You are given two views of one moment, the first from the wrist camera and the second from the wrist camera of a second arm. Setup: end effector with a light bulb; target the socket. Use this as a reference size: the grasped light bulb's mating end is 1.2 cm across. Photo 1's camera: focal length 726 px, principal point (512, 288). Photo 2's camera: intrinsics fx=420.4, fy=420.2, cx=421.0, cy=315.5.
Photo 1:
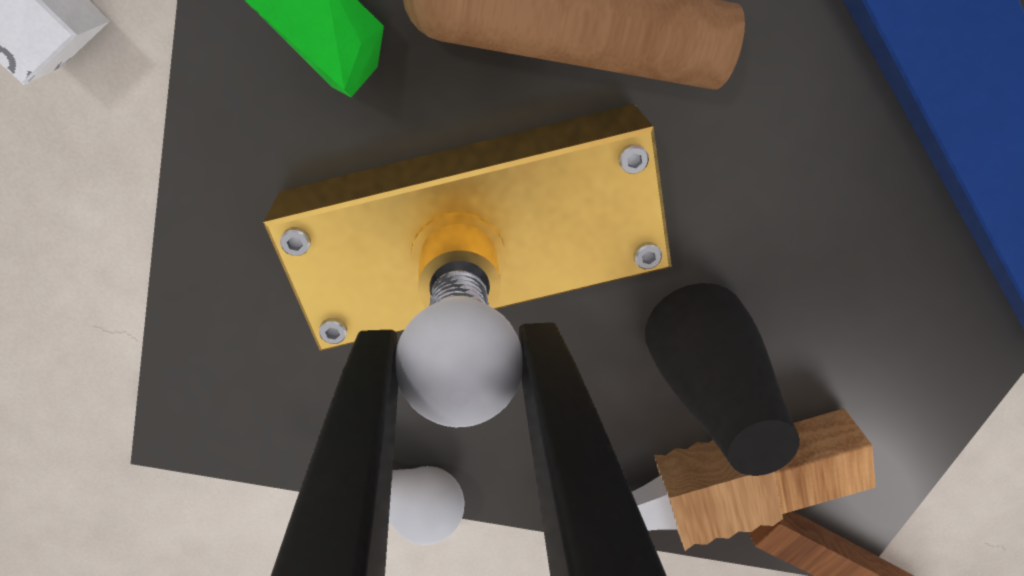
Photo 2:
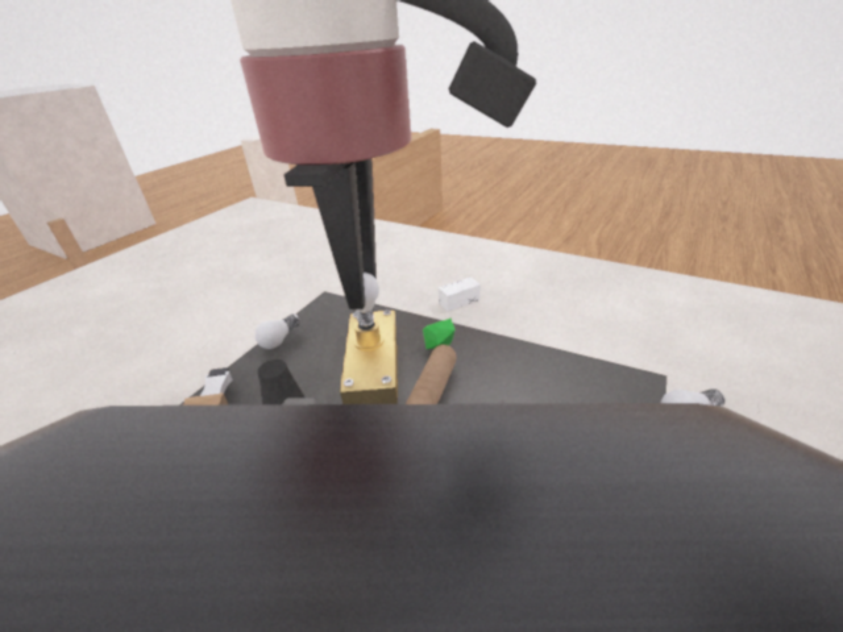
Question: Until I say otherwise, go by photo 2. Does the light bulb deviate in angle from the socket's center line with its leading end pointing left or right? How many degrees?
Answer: Left, 3°
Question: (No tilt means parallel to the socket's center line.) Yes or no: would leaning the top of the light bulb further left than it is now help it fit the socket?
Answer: yes
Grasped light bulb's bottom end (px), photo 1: (459, 295)
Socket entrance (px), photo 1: (459, 287)
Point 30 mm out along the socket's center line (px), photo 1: (463, 372)
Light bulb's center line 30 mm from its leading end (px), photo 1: (459, 375)
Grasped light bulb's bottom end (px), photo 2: (365, 321)
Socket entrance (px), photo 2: (366, 325)
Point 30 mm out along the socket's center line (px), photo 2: (360, 288)
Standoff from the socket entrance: 3 mm
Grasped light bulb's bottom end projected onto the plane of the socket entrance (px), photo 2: (366, 324)
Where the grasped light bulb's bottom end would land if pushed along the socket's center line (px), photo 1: (458, 287)
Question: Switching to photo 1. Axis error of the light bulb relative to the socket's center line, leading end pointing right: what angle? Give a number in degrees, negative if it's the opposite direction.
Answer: 1
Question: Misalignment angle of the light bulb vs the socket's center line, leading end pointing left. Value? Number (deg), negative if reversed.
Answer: -1
